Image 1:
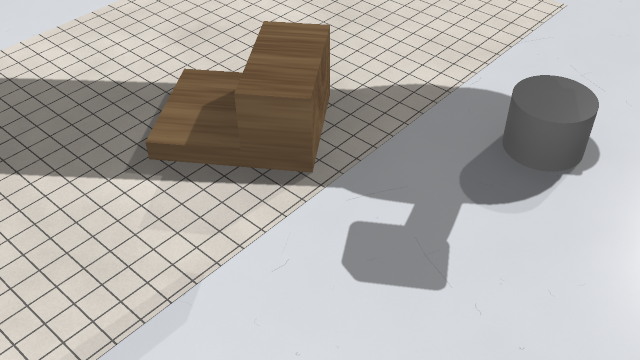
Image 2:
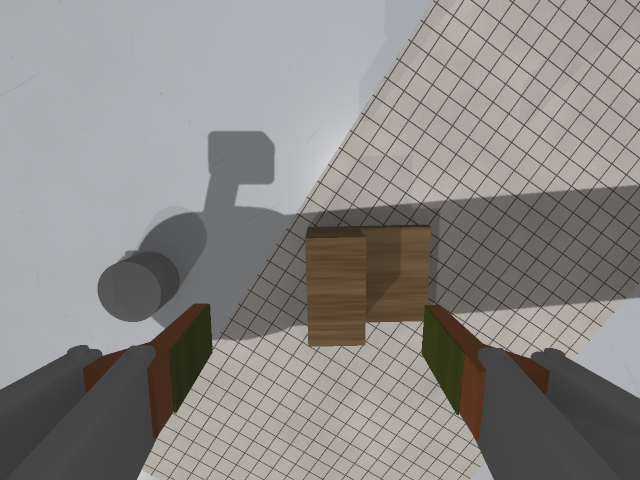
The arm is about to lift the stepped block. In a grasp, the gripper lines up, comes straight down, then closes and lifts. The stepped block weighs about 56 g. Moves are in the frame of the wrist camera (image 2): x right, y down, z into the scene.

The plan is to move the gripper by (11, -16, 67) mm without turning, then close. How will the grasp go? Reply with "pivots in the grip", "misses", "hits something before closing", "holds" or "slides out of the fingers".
holds

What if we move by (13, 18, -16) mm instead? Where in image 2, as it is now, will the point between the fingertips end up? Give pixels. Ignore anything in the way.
(357, 395)

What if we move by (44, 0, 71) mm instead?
(393, 297)

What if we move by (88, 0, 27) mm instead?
(509, 313)

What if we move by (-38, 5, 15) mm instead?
(227, 330)
